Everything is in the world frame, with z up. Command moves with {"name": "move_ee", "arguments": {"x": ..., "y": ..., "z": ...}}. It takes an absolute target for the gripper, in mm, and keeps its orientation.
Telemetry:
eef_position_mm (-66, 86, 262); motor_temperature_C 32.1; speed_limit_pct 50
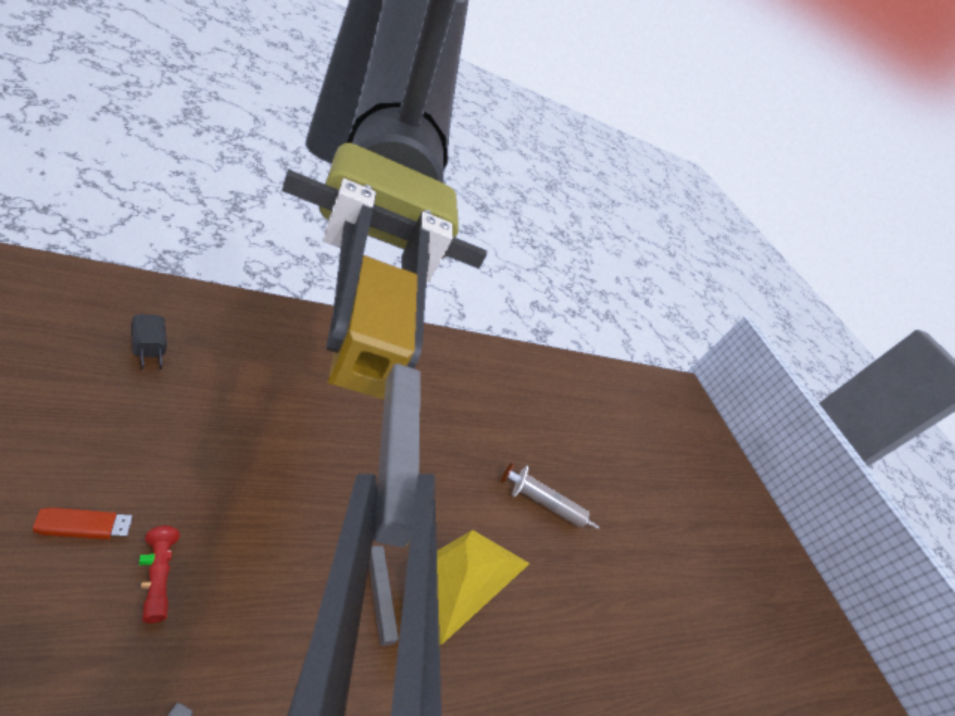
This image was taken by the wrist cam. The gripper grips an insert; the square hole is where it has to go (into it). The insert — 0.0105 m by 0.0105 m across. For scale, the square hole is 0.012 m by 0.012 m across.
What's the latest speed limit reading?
50%
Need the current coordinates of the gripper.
(-66, 86, 262)
